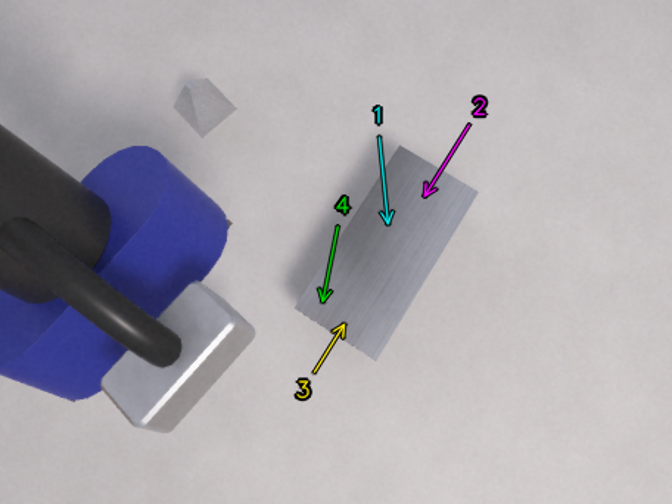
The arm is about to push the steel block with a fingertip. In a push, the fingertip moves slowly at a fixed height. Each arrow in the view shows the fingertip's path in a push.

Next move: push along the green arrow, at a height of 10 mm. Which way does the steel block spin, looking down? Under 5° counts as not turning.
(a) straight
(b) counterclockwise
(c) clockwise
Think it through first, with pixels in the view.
The push goes from [337, 226] to [322, 301].
In the view, it goes mostly down.
The center of mass is at [387, 255]. Projected to the push's height, it's at [386, 259].
The push's line passes left of the center of mass.
Pushing down, left of the center of mass, turns it counterclockwise.
Answer: b
